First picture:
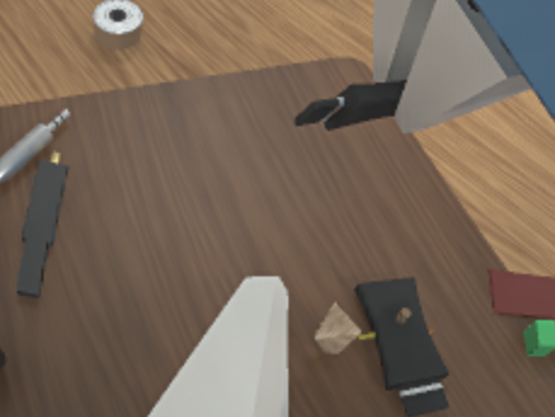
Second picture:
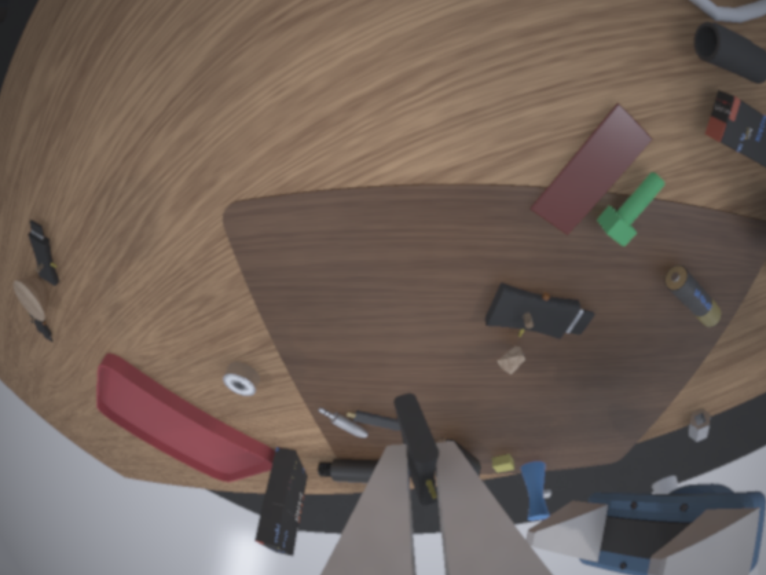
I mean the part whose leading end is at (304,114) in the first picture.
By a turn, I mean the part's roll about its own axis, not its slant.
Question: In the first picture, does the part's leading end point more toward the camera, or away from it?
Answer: toward

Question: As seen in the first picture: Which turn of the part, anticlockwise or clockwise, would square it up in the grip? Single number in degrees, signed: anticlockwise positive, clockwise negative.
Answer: 15.4

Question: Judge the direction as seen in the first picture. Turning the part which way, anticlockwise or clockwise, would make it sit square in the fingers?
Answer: anticlockwise

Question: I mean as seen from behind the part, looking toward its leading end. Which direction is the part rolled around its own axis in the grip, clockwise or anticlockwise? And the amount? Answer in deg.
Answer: anticlockwise, 15.4 degrees
